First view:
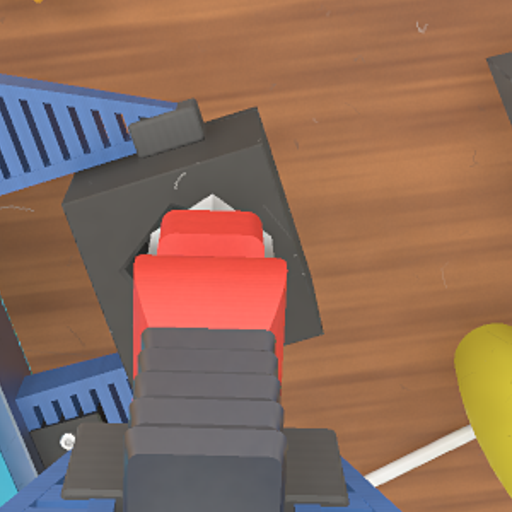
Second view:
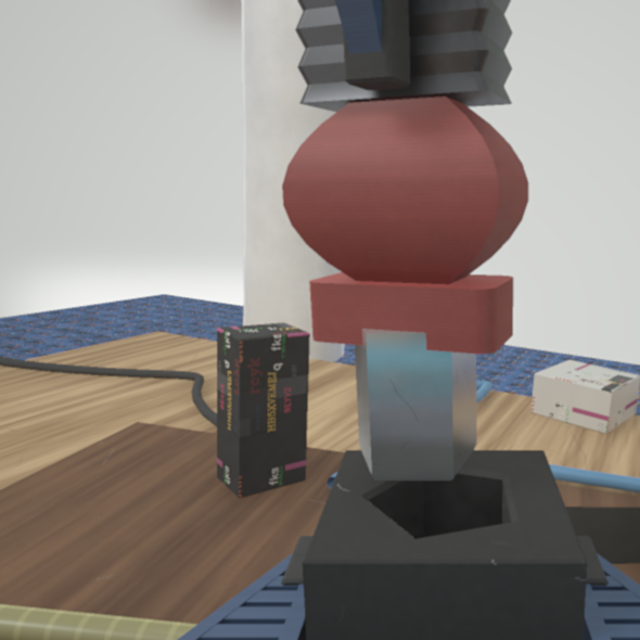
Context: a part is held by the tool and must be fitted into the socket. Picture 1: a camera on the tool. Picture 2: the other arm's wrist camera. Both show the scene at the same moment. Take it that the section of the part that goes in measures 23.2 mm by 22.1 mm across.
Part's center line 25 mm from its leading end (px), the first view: (209,307)
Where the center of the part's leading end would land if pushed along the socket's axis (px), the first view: (211,240)
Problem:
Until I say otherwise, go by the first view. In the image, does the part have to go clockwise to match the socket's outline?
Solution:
No.
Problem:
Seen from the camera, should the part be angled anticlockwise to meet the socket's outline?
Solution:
Yes
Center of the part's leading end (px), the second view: (416,458)
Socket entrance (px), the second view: (444,495)
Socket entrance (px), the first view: (195,271)
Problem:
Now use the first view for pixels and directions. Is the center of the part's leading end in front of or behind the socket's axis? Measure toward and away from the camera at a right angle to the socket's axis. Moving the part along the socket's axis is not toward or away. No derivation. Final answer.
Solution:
In front
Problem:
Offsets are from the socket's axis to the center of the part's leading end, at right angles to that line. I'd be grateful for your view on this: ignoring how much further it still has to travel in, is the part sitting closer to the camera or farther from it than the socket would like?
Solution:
closer
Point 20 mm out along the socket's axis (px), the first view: (192,317)
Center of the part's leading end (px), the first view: (211,250)
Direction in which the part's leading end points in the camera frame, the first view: [0.00, -0.24, 0.97]
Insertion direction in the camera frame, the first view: [0.00, -0.26, 0.97]
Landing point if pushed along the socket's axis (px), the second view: (416,482)
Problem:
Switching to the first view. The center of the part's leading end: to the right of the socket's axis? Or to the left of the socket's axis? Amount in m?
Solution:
0.003 m right
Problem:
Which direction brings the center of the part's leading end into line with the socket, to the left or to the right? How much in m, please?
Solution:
0.003 m left
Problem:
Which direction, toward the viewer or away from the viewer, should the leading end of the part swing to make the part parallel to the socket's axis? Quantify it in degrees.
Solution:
1 degree toward
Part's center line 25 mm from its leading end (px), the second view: (413,331)
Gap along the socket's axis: 0.005 m
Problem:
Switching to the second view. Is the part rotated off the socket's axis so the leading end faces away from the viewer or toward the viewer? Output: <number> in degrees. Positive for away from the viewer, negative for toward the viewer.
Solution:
0
